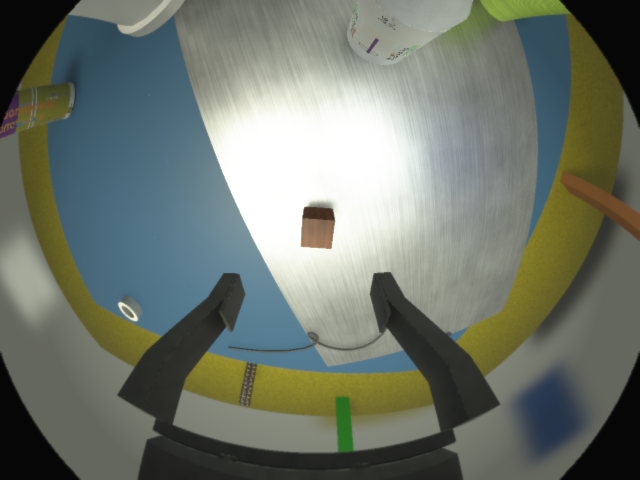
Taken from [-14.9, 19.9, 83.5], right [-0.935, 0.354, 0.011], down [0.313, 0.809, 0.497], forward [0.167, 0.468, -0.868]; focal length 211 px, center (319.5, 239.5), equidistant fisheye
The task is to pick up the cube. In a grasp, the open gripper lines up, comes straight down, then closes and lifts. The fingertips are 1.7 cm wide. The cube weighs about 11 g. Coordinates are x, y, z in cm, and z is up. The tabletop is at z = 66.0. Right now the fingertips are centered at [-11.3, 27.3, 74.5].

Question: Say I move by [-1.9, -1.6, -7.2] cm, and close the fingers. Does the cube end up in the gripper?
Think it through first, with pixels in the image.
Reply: Open fingertips: [277, 205] and [369, 204]
Their height above the table: 1.3 cm
Way in: clear.
The fingers overlap it by 1.3 cm from their tips.
They meet a corner or a slope.
That's too steep for friction to hold.
Answer: No

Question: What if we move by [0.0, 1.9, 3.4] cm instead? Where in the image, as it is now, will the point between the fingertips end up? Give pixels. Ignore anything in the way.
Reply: [318, 353]

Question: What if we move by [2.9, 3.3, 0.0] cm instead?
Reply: [286, 327]

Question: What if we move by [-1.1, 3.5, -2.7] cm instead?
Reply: [338, 289]

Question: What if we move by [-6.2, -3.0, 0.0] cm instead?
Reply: [403, 202]
